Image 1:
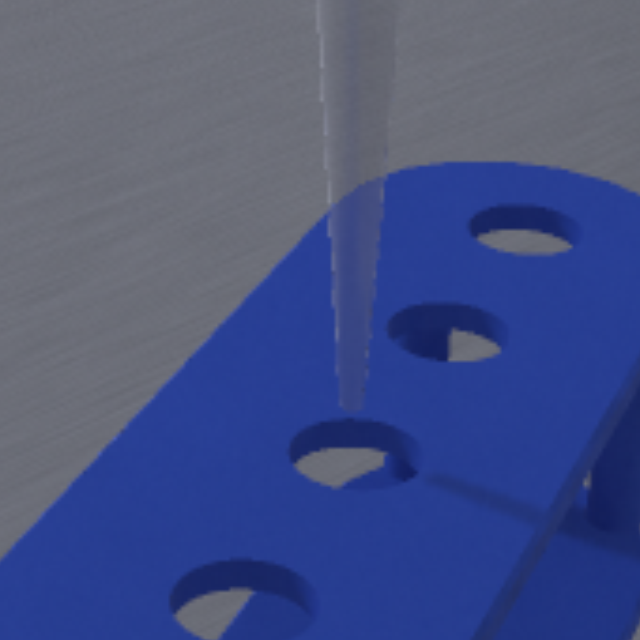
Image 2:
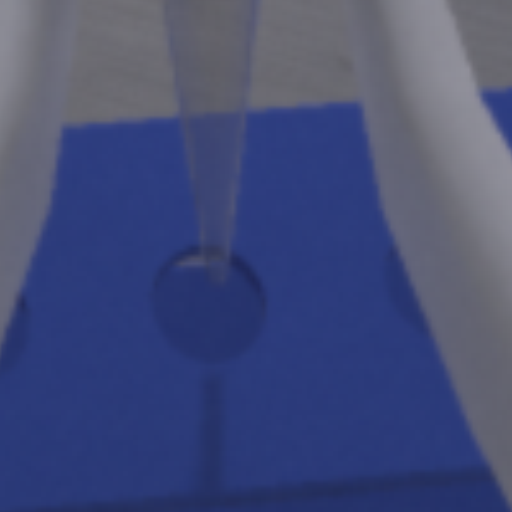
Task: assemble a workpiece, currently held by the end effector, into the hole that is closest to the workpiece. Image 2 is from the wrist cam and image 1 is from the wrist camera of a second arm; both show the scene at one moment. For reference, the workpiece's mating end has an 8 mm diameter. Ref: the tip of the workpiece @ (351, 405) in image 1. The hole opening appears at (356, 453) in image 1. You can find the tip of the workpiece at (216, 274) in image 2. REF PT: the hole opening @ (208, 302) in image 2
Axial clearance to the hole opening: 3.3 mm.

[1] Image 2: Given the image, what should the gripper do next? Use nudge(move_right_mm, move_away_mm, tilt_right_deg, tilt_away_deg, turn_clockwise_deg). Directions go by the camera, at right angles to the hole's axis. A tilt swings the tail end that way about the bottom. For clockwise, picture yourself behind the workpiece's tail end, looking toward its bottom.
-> nudge(-0.3, -0.9, 4, 1, 0)
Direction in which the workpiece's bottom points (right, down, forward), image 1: [0.03, 0.84, 0.54]
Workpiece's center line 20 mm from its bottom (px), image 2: (213, 154)
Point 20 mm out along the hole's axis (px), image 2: (225, 187)
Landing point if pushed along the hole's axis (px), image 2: (214, 292)
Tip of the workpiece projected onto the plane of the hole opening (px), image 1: (348, 447)

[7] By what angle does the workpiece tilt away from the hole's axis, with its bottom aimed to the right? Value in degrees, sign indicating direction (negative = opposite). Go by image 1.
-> 2

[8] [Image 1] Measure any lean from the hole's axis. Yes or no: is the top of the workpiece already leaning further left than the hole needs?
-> yes
